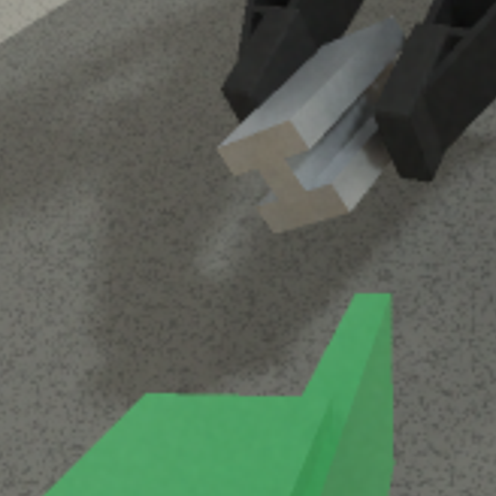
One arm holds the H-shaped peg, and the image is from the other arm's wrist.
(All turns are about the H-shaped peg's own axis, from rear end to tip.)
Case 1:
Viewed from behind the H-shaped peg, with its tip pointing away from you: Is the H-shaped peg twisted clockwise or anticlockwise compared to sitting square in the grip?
Clockwise
